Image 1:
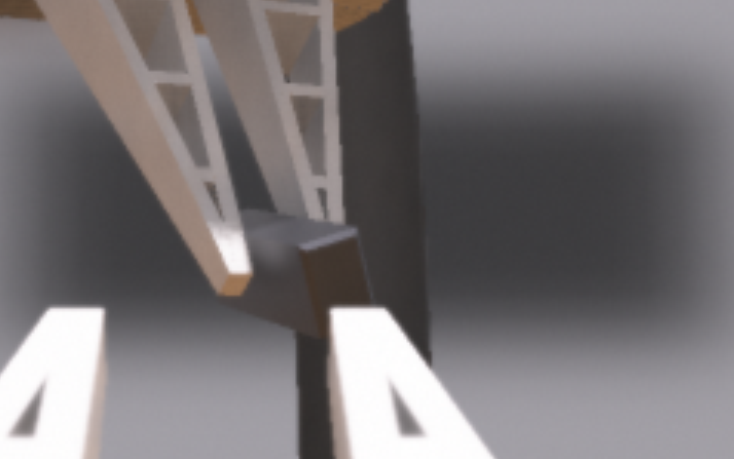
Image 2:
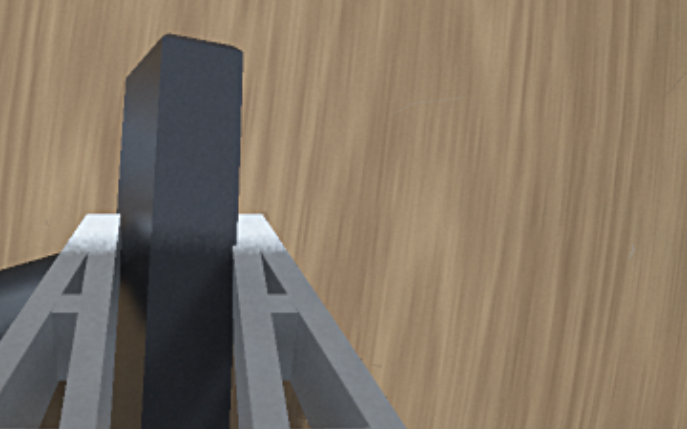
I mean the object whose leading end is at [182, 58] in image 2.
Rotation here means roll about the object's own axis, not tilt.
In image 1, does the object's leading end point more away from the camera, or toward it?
Toward
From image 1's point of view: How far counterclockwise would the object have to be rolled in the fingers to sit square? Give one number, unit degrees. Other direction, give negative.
-20
